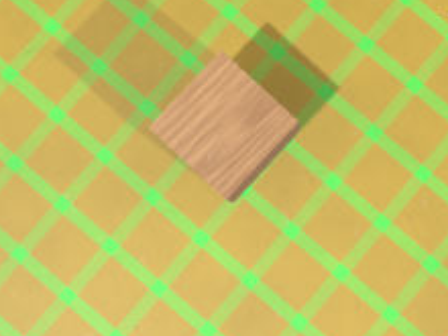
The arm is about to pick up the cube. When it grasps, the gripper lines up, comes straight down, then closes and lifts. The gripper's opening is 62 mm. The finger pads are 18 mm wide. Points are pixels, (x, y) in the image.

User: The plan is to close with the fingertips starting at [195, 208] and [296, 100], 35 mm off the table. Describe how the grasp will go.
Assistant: It's held firmly, and lifts cleanly.
